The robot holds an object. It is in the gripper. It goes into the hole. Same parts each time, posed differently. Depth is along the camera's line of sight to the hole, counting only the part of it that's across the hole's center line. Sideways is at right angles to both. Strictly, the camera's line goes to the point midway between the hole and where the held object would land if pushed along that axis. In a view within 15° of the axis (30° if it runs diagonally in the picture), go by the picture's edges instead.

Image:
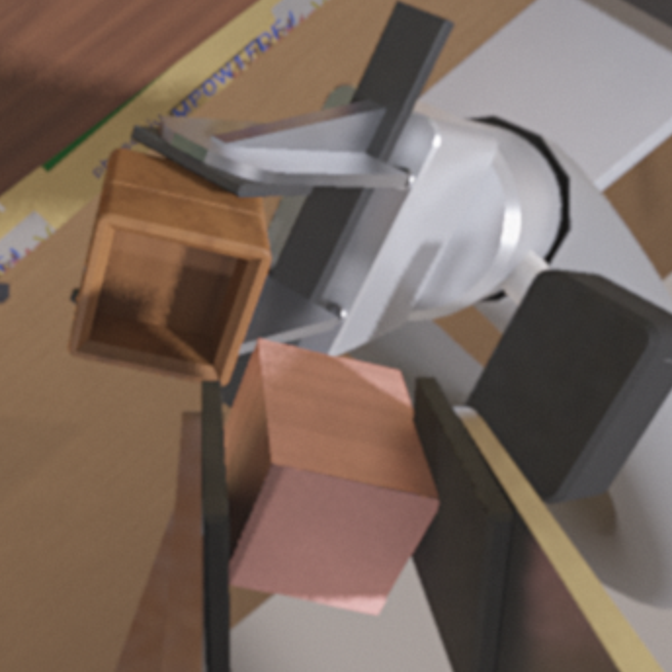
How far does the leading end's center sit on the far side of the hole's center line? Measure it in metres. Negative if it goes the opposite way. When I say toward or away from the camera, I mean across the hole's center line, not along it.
+0.0054
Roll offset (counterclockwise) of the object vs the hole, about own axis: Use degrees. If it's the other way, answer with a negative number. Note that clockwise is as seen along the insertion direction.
-1
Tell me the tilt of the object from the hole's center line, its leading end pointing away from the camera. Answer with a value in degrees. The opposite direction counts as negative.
+1
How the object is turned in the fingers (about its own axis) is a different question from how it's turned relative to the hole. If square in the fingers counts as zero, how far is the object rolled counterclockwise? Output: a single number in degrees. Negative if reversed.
-17
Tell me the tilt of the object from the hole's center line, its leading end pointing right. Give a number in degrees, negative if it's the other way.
0
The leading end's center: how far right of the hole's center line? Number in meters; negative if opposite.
+0.0177
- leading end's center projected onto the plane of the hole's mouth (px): [290, 329]
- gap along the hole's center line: 0.0182 m

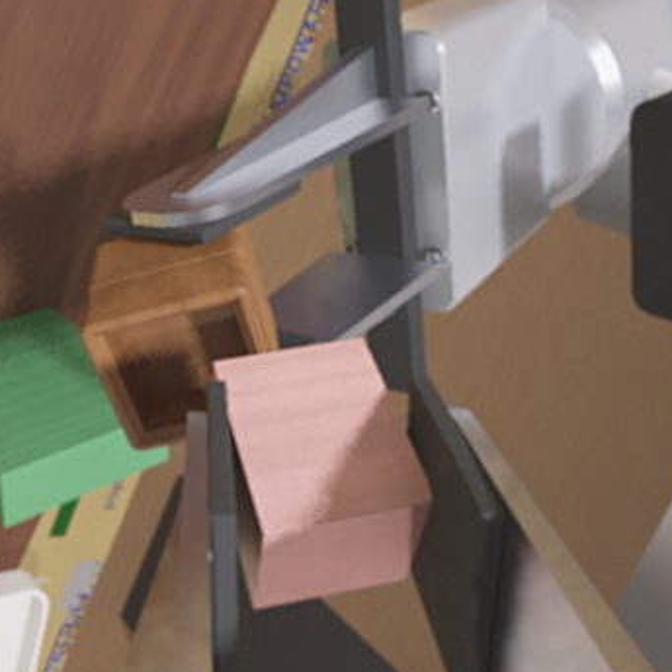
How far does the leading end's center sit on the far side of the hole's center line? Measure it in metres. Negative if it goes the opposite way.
-0.0078
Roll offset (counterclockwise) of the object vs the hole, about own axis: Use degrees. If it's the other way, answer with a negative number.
-16
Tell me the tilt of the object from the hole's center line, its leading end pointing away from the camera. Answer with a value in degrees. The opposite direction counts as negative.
-15
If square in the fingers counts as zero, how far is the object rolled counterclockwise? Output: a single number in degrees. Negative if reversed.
-2
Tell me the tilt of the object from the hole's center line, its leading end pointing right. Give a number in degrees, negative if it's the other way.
-11
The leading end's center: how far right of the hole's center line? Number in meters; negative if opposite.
+0.0128
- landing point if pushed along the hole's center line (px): [273, 327]
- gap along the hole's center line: 0.0148 m

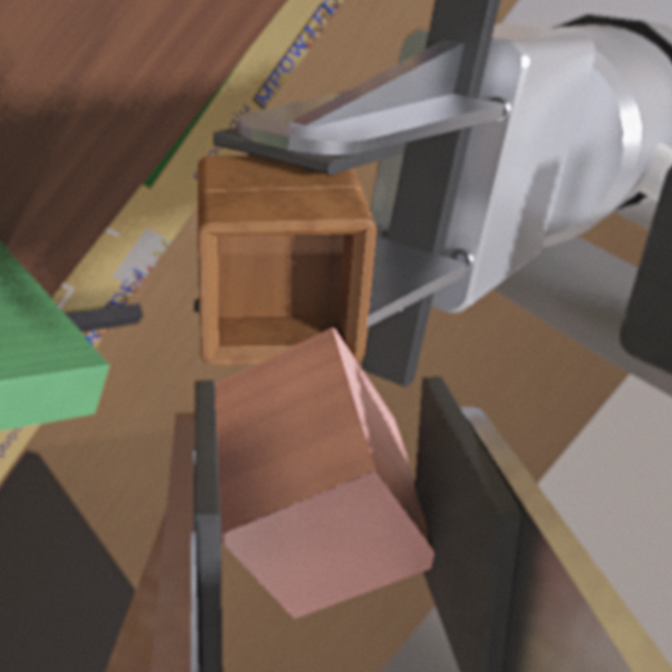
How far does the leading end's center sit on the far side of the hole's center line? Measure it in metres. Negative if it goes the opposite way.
+0.0022
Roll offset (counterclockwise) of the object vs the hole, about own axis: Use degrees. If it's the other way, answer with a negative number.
+30
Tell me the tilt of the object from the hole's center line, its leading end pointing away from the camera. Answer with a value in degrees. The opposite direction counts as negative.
-5
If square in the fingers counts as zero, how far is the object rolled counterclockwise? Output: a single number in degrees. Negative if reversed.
+29
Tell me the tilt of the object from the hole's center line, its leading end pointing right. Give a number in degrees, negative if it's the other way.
-3
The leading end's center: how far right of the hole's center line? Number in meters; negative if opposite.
-0.0003
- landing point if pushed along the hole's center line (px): [284, 310]
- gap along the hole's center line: 0.0214 m

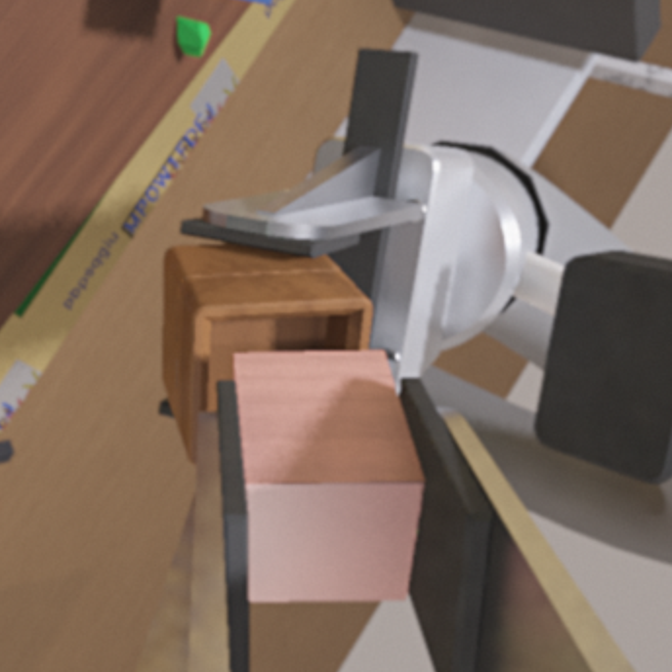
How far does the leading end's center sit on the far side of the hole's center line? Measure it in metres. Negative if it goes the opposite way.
-0.0013
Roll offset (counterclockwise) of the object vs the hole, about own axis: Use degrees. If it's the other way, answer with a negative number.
+4
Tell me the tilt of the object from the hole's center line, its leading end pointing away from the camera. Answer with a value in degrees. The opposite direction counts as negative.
-3
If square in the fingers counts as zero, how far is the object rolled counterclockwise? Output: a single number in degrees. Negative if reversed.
0
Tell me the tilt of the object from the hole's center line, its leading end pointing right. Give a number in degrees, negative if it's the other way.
+14
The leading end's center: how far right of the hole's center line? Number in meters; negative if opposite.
+0.0014
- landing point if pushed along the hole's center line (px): [284, 374]
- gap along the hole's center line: 0.0093 m

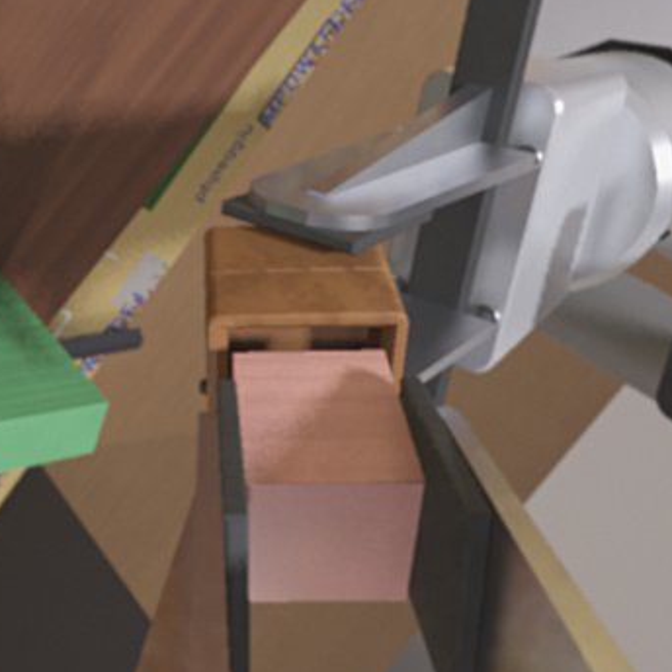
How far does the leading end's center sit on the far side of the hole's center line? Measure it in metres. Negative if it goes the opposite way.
0.0000
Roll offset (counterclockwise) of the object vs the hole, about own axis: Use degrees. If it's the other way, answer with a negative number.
0
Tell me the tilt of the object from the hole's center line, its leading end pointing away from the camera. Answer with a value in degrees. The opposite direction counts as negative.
0
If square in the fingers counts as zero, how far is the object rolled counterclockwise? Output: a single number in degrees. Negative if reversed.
0
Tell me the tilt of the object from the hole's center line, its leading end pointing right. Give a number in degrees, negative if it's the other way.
0
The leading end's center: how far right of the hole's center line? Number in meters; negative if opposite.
0.0000
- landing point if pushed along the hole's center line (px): [302, 395]
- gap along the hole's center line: 0.0028 m

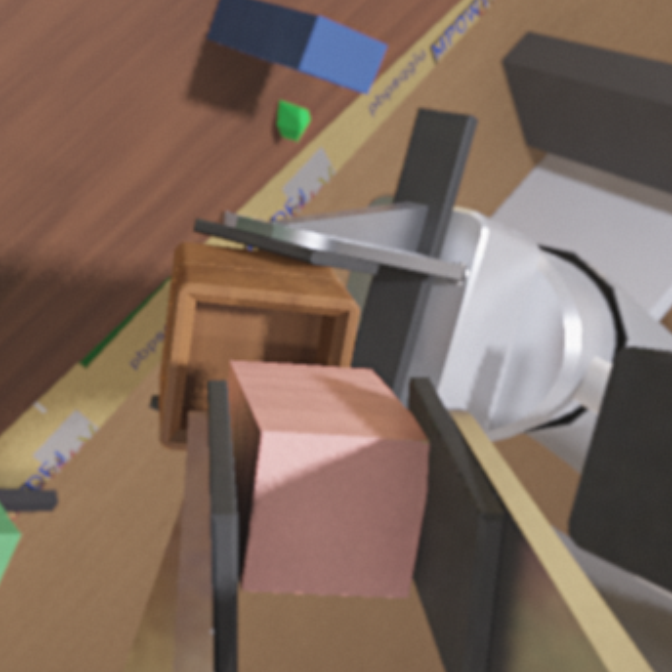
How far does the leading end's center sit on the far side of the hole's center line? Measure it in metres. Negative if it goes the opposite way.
+0.0044
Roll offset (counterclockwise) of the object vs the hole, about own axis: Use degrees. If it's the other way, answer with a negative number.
+1
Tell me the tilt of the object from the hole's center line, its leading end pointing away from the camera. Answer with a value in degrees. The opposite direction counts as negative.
+1
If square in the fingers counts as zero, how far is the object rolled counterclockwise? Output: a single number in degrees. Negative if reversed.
-7
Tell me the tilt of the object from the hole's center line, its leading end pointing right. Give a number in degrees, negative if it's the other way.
-5
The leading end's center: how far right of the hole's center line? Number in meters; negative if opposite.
+0.0024
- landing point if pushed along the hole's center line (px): [281, 401]
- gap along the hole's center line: 0.0096 m

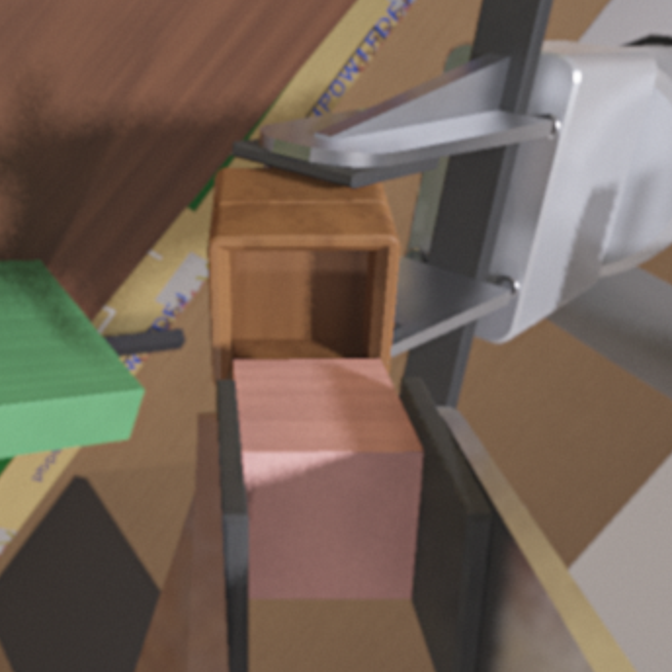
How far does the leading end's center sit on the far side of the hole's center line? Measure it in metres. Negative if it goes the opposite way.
+0.0078
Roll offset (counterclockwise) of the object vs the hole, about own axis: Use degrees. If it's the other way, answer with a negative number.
-1
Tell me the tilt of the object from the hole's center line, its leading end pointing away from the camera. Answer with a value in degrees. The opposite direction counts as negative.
+10
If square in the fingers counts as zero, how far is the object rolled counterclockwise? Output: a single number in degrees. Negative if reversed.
0
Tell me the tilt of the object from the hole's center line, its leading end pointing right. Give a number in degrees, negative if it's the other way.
-5
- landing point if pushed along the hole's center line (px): [300, 365]
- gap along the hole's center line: 0.0129 m

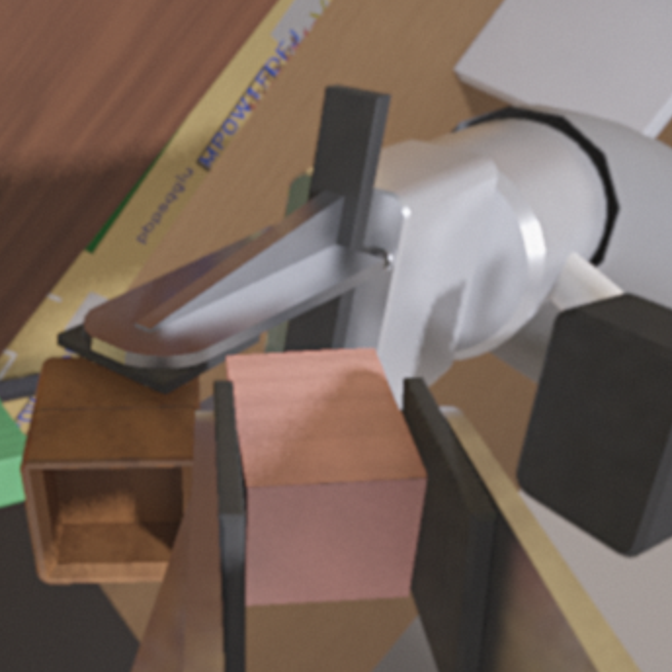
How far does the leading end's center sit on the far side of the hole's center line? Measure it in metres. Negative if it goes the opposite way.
-0.0209
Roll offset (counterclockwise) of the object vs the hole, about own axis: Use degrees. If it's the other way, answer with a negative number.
0
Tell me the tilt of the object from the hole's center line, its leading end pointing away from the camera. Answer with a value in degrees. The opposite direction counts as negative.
0
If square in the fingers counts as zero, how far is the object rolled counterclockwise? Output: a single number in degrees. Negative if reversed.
0
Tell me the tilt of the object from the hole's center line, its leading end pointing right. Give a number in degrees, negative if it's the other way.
-3
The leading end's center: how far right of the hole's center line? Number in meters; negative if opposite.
+0.0247
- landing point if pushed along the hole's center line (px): [296, 406]
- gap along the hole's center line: 0.0006 m
